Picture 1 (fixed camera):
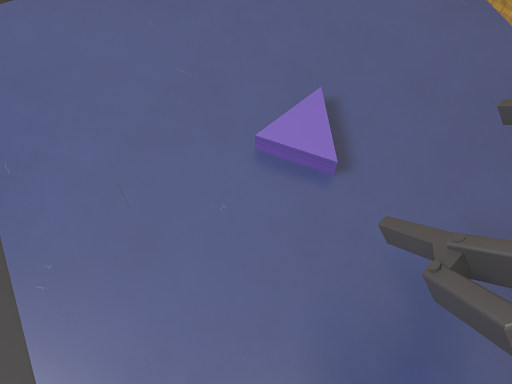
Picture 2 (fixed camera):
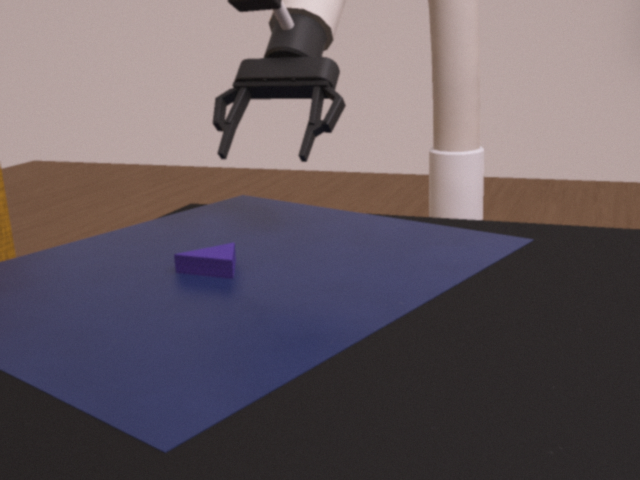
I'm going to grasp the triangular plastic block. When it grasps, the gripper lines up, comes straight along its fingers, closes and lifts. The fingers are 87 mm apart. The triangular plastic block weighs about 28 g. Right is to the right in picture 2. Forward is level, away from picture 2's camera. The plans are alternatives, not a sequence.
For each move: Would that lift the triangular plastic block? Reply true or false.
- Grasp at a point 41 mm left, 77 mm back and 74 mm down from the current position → false
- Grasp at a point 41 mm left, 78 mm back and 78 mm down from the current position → false
